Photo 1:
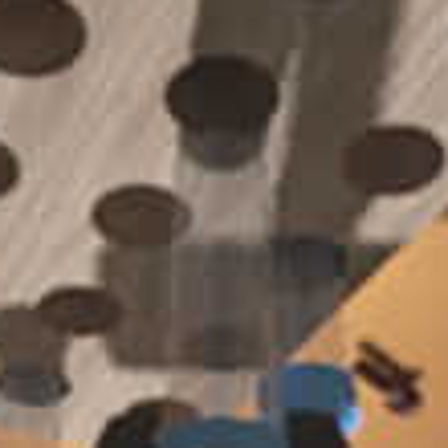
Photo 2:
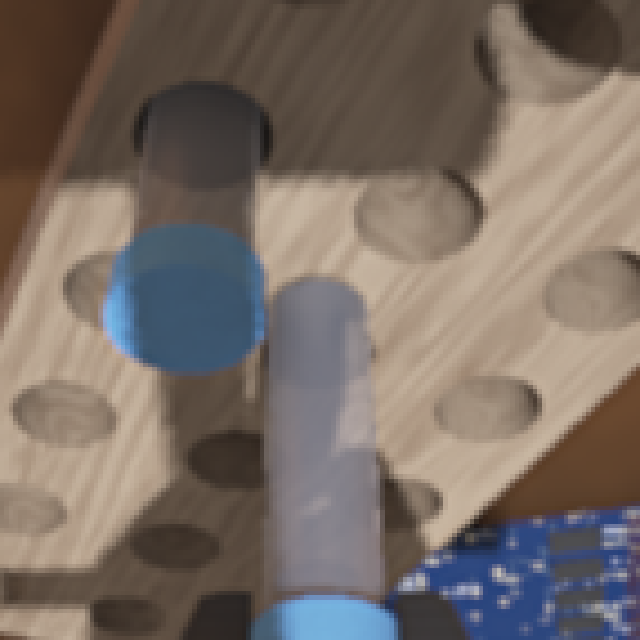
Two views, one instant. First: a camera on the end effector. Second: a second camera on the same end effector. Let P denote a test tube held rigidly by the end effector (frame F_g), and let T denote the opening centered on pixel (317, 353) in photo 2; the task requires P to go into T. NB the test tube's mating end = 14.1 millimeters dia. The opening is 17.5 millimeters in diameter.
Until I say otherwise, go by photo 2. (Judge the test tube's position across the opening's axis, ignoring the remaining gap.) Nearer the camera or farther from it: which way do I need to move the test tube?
Farther from it.

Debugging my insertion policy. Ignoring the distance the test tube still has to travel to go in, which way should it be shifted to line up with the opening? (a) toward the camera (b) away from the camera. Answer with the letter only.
b

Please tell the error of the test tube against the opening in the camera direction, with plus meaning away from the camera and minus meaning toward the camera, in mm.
-11.3 mm
